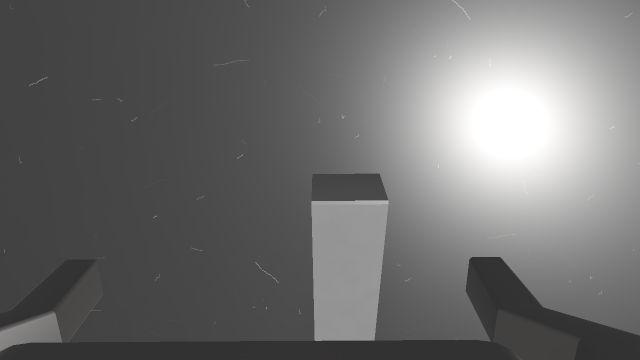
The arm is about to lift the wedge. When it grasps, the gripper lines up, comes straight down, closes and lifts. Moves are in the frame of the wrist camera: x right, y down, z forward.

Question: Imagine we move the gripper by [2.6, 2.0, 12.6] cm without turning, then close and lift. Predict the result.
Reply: The fingers miss it, and close on air.

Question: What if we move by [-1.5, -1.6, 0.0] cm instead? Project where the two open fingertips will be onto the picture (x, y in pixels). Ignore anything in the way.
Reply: [45, 218] and [412, 216]

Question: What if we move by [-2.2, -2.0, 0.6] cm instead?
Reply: [30, 204] and [382, 202]
